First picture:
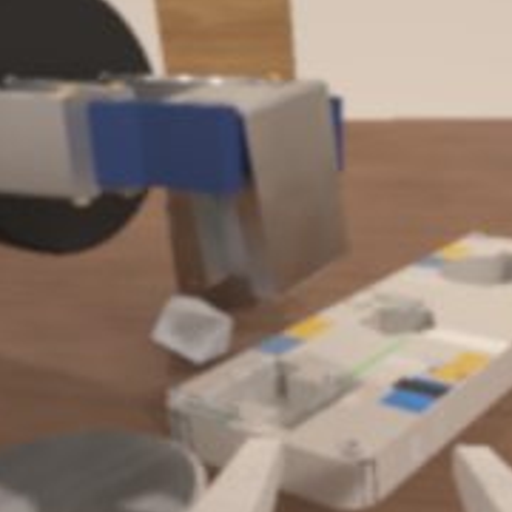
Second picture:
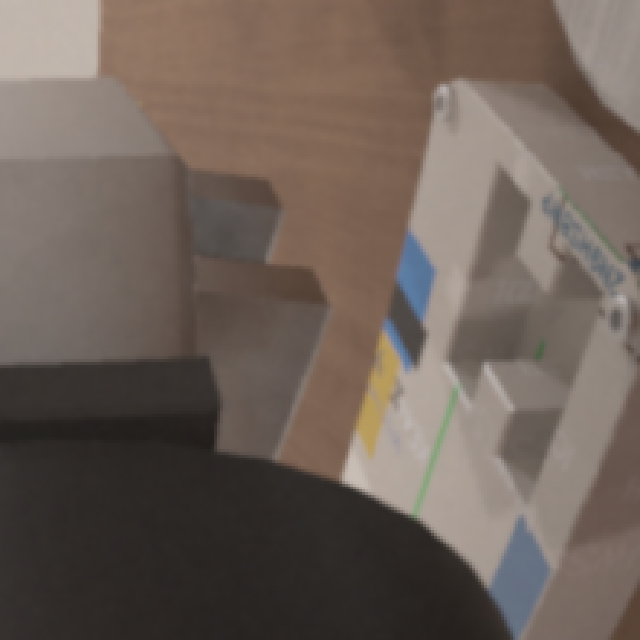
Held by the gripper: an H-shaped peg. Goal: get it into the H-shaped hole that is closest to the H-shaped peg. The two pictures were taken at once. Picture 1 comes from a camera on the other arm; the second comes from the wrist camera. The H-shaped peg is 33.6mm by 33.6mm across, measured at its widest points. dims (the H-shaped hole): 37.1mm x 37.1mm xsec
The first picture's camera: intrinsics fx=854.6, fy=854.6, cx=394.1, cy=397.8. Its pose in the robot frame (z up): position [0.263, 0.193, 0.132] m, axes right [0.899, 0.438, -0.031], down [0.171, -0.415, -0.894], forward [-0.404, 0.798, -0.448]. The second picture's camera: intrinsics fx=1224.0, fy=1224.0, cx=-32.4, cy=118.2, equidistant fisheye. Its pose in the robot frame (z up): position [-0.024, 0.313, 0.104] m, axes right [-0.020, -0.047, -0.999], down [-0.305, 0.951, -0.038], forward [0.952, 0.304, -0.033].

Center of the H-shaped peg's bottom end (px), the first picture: x=270, y=270
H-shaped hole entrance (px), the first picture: x=282, y=390
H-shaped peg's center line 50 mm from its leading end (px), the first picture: x=237, y=92
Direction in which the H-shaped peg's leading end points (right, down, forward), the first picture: [0.09, 0.85, 0.52]
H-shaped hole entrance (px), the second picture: x=513, y=333
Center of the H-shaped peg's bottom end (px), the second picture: x=270, y=339
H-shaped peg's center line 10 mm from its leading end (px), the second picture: x=203, y=333
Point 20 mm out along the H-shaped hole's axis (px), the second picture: x=393, y=334
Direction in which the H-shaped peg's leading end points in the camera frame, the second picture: [0.99, 0.14, 0.08]
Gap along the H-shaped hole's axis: 39 mm
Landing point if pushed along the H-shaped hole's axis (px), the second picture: x=514, y=337
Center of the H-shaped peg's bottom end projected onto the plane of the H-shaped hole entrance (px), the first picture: x=282, y=389

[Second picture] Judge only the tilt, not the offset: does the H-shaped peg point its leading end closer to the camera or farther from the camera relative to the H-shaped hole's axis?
Farther

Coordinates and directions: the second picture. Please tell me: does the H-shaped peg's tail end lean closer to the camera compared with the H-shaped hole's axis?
Yes

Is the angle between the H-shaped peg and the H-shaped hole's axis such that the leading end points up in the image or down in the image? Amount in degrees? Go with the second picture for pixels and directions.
Down, 5.0 degrees

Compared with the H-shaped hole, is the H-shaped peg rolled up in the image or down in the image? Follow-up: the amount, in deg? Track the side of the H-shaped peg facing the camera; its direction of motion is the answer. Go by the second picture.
0.0 degrees

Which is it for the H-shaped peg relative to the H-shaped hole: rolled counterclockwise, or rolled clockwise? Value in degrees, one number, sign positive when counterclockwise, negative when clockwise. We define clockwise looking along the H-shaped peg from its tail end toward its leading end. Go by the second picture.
0.0
